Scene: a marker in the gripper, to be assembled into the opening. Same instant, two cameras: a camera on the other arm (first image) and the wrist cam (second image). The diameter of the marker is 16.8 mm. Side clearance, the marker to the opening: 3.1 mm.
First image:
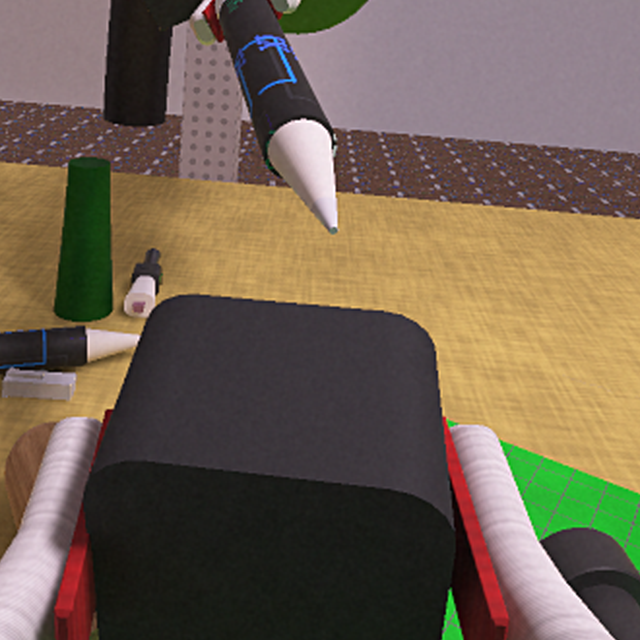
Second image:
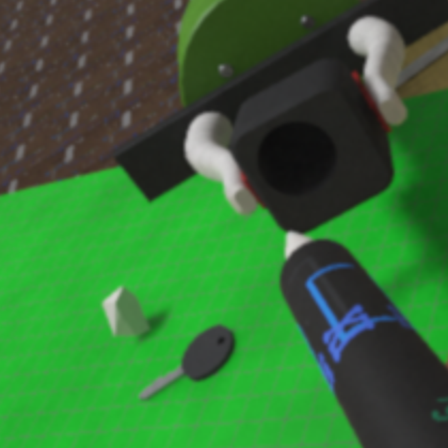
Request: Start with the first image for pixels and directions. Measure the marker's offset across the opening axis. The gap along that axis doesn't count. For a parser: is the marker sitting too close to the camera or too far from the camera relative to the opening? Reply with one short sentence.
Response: It is too far from the camera.

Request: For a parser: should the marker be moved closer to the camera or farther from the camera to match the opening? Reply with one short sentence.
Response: It should be moved closer to the camera.

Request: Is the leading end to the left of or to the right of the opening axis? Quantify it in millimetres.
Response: 1.7 mm right

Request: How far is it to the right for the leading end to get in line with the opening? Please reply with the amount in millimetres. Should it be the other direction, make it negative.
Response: -1.7

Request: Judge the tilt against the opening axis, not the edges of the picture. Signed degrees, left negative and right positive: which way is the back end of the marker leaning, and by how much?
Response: -16°

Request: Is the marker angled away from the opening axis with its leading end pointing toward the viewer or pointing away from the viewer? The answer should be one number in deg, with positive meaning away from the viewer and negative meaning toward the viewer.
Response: 0

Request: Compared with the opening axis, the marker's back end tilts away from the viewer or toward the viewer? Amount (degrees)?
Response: 0 deg
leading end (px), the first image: (333, 230)
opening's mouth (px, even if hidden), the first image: (310, 388)
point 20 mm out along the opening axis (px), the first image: (318, 294)
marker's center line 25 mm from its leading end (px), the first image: (305, 162)
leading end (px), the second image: (290, 235)
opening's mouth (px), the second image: (297, 159)
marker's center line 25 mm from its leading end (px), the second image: (312, 268)
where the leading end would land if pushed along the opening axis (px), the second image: (297, 170)
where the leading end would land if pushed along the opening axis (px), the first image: (321, 405)

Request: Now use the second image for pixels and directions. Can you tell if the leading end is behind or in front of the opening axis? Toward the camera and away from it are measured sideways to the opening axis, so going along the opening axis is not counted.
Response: behind

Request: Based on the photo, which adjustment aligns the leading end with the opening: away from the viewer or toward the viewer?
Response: toward
